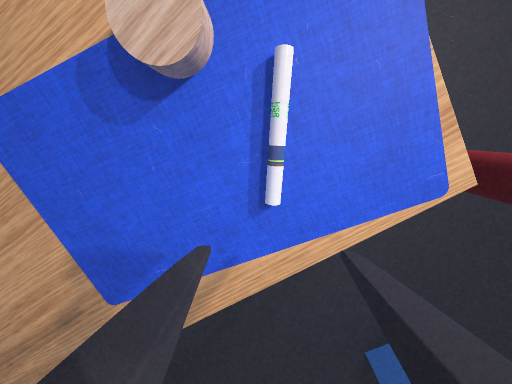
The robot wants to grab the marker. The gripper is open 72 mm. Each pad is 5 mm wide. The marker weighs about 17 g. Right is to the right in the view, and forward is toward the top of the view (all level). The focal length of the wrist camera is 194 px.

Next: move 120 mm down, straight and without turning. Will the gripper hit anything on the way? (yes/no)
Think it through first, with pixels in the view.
Path of the gripper's tip: (275, 251) to (267, 191)
Height above the table: 108 mm to -12 mm
After 109 mm, a finger hits the table at (305, 196).
Answer: yes

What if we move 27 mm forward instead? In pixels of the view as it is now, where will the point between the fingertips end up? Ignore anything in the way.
(276, 205)

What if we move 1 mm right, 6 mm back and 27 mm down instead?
(274, 236)
